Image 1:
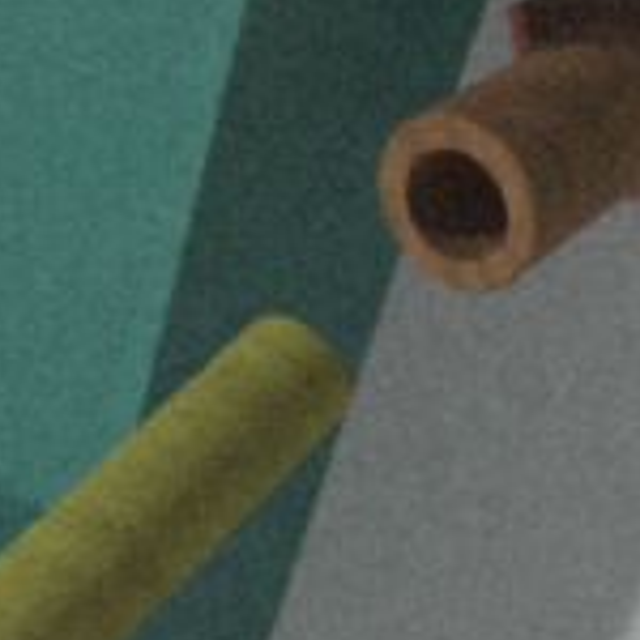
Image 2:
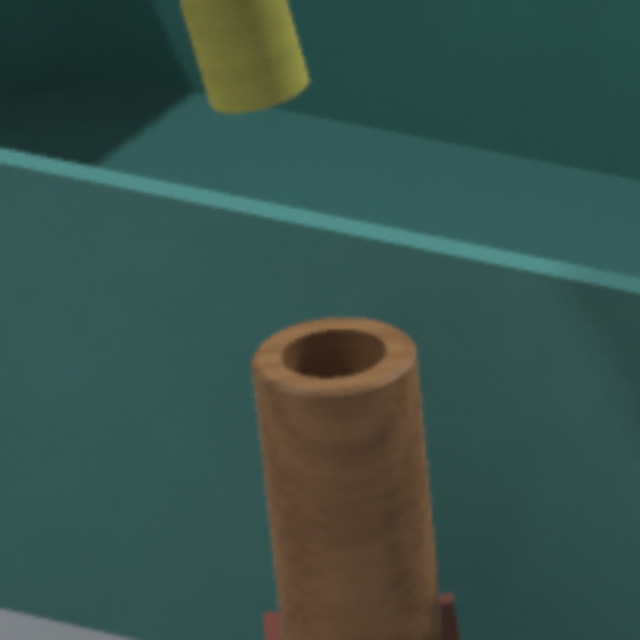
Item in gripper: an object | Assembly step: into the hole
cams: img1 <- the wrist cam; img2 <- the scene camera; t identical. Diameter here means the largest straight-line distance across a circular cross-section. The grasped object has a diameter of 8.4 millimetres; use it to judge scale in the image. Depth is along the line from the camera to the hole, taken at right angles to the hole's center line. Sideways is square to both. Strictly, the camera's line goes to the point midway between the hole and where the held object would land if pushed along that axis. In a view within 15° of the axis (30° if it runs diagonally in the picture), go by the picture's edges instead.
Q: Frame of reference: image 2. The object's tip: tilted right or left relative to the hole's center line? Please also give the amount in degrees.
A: 9° right
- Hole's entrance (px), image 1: (456, 206)
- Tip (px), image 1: (297, 371)
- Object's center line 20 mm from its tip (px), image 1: (129, 534)
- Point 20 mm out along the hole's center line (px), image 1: (324, 293)
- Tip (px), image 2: (259, 91)
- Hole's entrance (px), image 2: (333, 353)
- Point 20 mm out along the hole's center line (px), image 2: (312, 141)
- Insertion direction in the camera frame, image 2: [0.00, 0.85, 0.53]
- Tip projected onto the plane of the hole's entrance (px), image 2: (287, 354)
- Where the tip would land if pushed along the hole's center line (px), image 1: (461, 256)
